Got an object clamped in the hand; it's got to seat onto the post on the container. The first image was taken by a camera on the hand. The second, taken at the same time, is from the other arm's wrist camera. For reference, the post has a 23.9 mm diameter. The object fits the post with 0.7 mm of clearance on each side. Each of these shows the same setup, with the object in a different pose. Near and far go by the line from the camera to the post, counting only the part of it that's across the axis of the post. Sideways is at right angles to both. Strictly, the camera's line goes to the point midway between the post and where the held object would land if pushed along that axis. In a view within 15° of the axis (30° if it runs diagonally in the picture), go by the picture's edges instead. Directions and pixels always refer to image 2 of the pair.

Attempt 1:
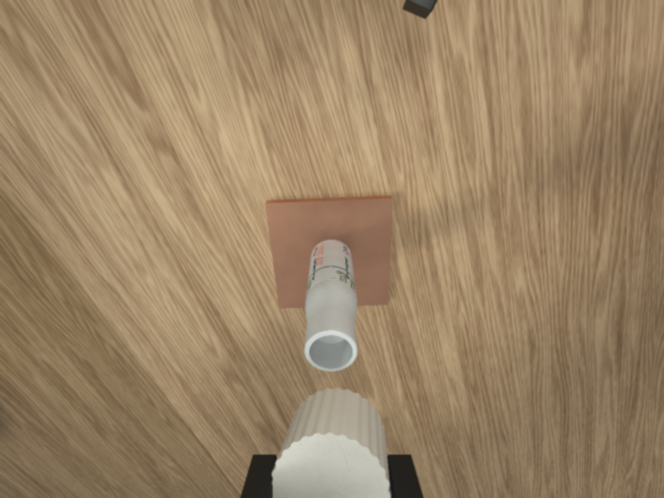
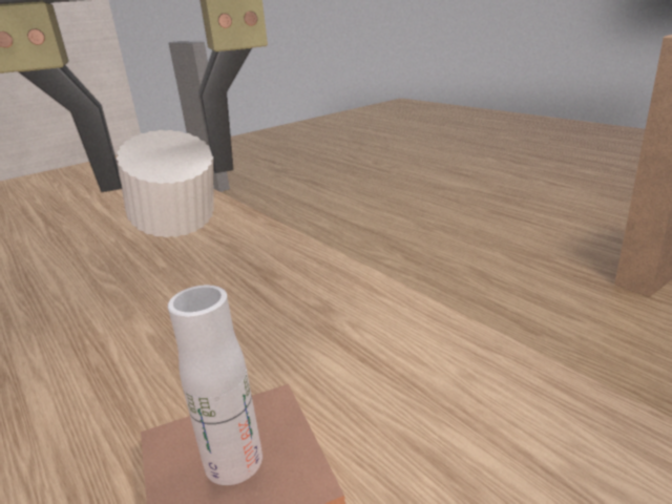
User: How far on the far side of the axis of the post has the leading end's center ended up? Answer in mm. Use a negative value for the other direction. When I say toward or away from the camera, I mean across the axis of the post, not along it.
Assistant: -5

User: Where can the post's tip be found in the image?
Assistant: (197, 299)

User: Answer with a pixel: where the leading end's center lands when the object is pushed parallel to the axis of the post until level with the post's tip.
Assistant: (193, 306)

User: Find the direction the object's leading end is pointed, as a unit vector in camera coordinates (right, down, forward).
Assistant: [-0.16, 0.70, 0.69]

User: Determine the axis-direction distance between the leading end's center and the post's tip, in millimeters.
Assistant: 42 mm

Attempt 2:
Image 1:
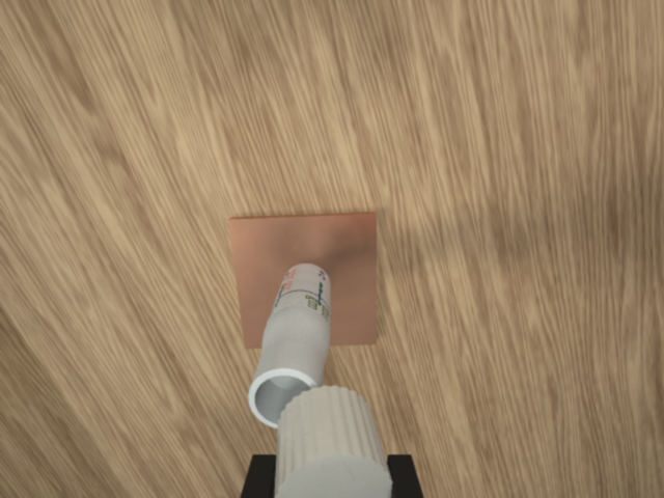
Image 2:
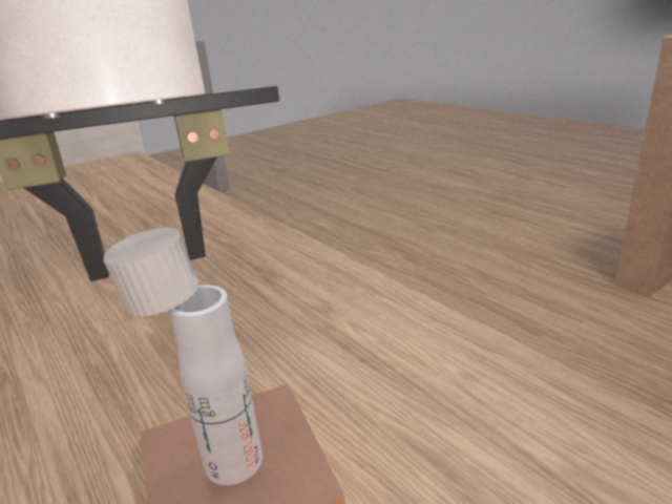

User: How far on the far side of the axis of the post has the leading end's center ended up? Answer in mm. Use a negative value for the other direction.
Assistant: 8

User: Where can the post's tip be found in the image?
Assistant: (197, 299)

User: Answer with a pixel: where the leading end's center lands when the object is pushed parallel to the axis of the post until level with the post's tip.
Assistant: (163, 298)

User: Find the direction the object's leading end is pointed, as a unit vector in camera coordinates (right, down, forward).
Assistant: [0.19, 0.87, 0.45]

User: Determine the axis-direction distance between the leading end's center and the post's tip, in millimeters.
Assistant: 2 mm

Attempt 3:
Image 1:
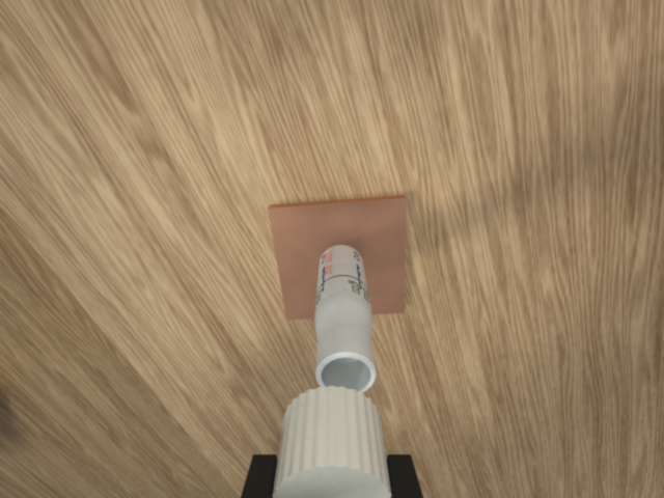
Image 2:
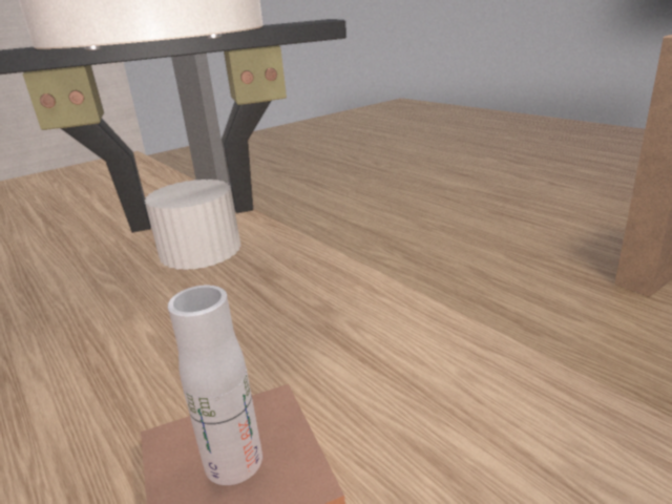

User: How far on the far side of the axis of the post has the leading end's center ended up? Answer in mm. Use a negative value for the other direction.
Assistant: -6

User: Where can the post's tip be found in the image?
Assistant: (197, 299)

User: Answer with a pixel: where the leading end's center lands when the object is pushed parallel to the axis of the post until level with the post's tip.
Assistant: (211, 303)

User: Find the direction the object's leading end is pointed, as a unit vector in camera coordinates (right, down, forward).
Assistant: [0.08, 0.89, 0.44]

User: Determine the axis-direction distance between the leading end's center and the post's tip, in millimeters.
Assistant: 24 mm
